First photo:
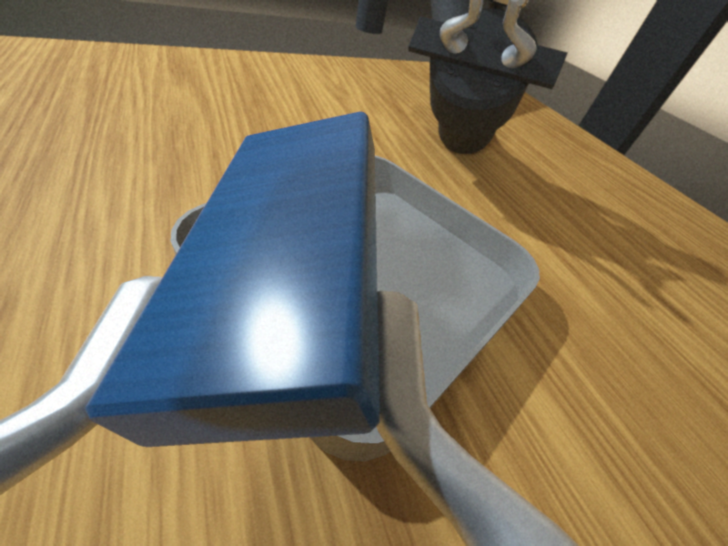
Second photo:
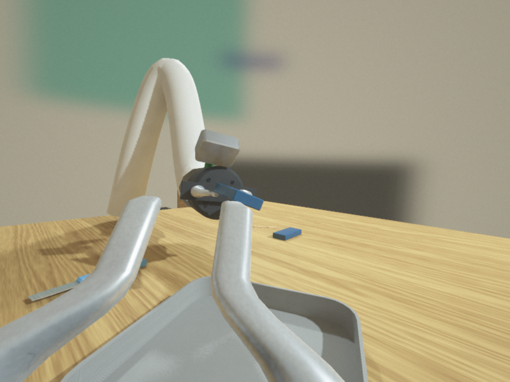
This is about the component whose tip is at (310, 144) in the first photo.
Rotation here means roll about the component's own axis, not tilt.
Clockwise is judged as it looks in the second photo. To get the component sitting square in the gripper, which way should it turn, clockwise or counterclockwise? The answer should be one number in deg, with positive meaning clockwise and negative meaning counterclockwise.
-16
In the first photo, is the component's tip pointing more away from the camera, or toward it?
away
